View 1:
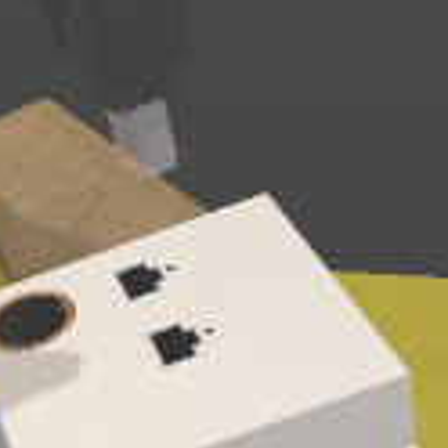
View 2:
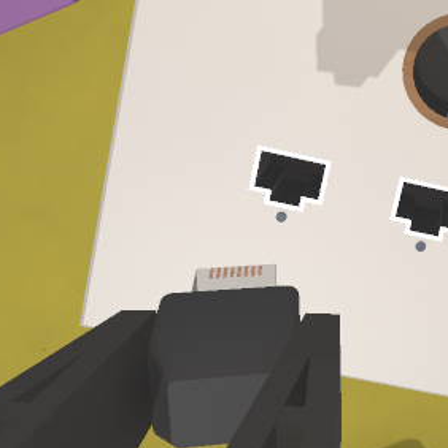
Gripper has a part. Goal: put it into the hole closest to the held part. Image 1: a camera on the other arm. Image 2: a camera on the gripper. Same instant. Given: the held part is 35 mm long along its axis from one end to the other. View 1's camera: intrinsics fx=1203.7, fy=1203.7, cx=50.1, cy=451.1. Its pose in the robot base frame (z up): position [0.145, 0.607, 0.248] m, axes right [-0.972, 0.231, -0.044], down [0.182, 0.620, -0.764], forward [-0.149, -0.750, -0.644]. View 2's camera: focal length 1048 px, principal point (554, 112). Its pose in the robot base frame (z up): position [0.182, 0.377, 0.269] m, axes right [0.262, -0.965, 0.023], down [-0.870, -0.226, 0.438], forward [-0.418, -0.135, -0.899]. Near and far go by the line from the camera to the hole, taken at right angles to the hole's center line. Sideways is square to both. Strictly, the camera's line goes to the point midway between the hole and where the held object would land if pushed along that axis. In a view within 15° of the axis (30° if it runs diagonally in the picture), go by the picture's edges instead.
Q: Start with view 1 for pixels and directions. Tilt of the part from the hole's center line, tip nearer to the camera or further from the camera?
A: Nearer

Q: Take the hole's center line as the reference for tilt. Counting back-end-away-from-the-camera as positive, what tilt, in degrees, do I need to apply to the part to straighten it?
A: -9 degrees

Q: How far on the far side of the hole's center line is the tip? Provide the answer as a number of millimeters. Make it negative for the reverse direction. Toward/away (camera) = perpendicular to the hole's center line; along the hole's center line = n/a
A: +0.7

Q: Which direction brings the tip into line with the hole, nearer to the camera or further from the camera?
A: Nearer

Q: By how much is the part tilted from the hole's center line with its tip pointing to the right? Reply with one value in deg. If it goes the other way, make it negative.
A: +2

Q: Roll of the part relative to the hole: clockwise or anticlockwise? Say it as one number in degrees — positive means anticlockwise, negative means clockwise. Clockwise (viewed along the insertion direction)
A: +13
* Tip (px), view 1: (148, 167)
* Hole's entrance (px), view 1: (172, 344)
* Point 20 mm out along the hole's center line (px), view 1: (155, 272)
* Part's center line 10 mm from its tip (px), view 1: (136, 119)
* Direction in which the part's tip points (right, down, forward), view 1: [0.28, 0.80, 0.53]
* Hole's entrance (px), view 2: (290, 175)
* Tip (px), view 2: (237, 285)
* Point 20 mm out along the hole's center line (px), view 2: (271, 209)
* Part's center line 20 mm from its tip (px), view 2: (230, 349)
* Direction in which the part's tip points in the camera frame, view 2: [-0.24, -0.28, 0.93]
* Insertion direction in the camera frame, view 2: [-0.08, -0.24, 0.97]
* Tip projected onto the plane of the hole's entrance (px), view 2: (286, 193)
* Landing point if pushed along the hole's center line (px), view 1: (188, 339)
